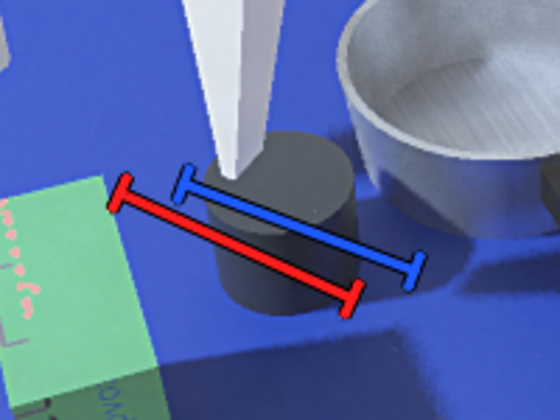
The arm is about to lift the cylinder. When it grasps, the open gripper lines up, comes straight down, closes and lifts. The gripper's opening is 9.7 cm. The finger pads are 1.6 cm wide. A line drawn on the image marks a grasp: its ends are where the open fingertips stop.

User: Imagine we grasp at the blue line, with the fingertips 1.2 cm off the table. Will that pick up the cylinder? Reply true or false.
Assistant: true
